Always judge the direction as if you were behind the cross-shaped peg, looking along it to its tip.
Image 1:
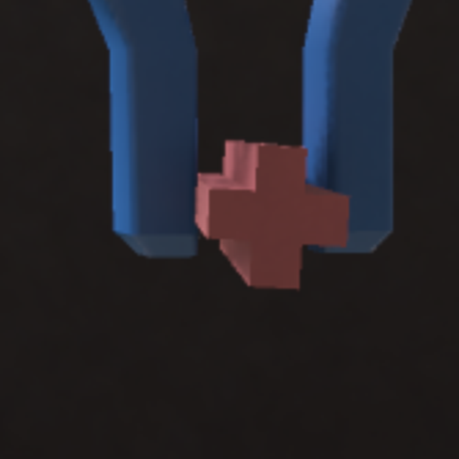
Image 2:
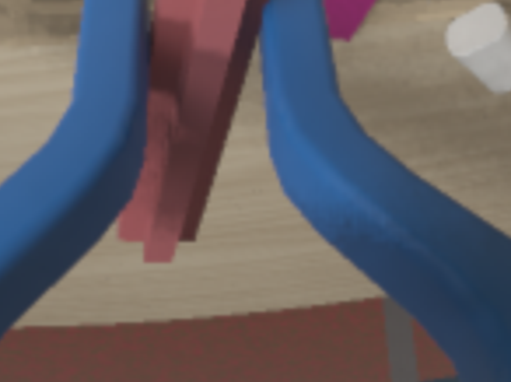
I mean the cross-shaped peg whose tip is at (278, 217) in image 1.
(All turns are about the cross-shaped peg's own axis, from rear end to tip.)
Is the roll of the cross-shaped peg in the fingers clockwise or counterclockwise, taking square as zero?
counterclockwise
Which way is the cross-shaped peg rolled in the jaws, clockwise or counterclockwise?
counterclockwise
